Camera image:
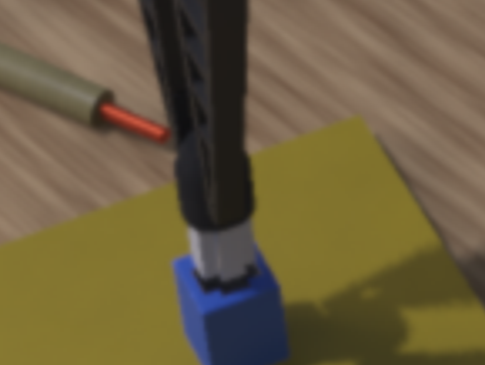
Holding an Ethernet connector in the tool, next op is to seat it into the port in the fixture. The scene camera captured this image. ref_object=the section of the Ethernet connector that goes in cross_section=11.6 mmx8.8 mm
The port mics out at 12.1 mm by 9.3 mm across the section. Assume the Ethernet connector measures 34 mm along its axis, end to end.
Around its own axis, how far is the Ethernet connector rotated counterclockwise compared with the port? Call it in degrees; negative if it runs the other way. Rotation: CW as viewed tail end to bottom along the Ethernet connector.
-1
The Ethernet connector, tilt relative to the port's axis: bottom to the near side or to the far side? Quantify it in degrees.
near side, 3°
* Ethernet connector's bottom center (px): [224, 261]
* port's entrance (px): [225, 272]
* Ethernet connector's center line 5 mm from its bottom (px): [222, 244]
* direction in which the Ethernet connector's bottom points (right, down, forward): [0.06, 0.70, 0.71]
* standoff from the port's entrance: 0.0033 m
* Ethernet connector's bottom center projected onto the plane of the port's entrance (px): [226, 271]
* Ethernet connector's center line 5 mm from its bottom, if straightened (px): [222, 244]
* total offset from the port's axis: 0.0001 m
